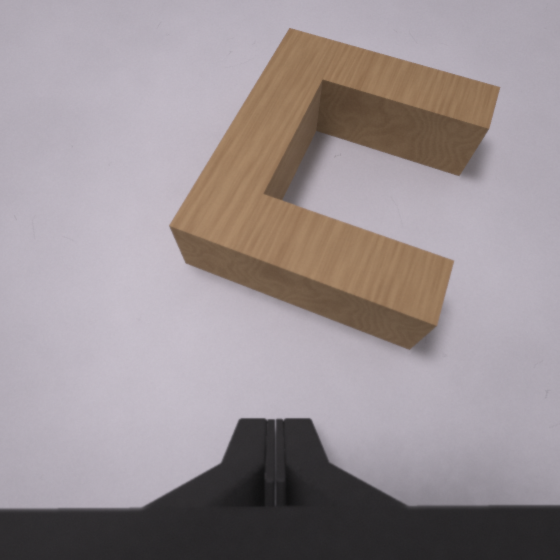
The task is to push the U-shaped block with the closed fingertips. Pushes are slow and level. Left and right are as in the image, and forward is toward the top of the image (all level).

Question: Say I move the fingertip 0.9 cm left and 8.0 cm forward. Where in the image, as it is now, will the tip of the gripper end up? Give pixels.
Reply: (249, 174)

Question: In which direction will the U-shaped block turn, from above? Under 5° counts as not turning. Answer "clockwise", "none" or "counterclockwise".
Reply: clockwise

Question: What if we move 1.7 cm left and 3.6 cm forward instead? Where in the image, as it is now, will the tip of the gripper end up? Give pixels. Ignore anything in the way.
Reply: (216, 299)

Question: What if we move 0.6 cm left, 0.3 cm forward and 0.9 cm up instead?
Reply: (250, 424)

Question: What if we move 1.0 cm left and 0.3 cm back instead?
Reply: (235, 451)

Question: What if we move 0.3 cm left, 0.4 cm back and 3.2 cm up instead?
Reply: (257, 452)
